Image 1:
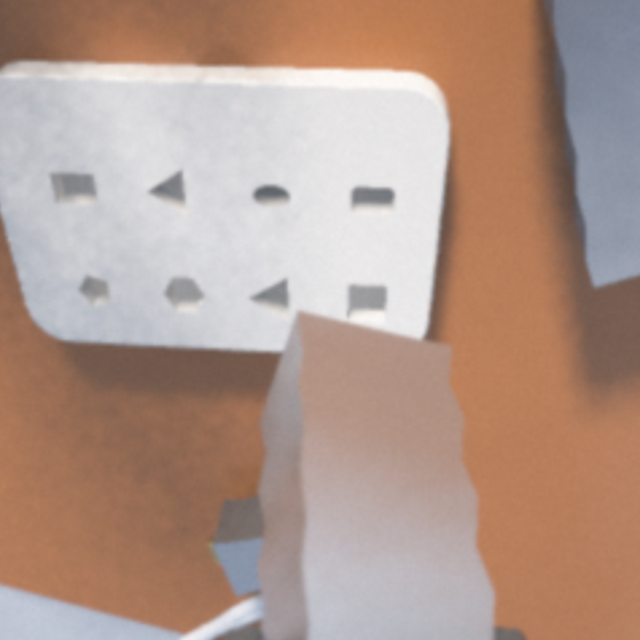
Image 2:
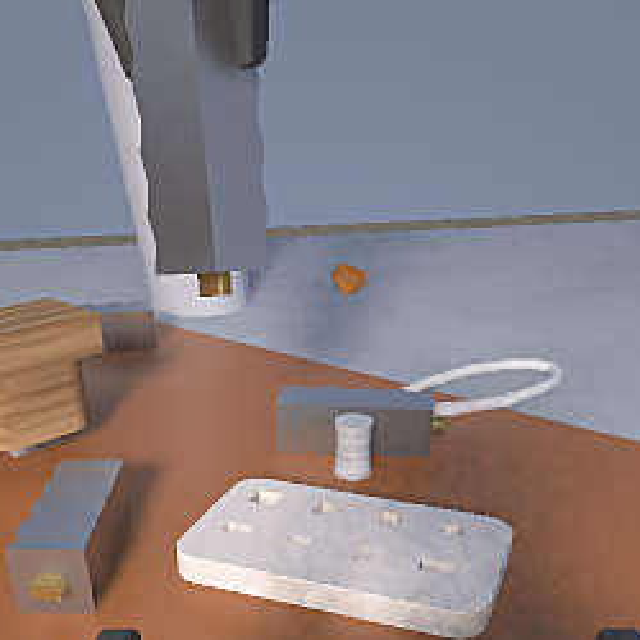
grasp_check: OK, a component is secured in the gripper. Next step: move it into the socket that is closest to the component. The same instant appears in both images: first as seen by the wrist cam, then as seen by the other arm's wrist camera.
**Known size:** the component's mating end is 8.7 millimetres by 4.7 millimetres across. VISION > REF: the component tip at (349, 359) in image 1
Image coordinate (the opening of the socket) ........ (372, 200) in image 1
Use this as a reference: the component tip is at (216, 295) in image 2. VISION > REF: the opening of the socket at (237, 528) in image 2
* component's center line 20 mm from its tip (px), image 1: (356, 461)
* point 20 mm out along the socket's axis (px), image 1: (367, 242)
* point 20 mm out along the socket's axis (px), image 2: (234, 469)
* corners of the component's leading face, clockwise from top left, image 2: (198, 296), (210, 295), (233, 294), (221, 296)
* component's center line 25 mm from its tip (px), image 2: (205, 185)
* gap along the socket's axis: 70 mm
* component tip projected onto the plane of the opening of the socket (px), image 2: (231, 536)
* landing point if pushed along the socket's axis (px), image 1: (373, 174)
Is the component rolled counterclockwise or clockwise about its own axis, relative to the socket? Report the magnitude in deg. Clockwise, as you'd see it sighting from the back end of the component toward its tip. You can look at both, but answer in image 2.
clockwise, 17 deg
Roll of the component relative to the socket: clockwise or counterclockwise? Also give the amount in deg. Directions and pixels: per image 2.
clockwise, 17 deg
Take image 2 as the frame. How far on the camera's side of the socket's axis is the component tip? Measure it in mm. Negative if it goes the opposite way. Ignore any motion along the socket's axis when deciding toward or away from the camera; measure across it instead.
5
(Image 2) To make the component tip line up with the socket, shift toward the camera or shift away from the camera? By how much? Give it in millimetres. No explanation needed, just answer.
away, 5 mm
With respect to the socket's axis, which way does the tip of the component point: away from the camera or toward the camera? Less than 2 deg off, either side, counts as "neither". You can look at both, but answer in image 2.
toward
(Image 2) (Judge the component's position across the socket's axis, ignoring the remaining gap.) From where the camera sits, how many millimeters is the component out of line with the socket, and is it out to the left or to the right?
2 mm, to the left
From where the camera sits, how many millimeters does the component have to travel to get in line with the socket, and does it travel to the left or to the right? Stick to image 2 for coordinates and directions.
2 mm, to the right
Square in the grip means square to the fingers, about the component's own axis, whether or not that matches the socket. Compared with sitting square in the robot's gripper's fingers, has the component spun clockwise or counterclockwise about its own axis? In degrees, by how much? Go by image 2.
clockwise, 17 deg
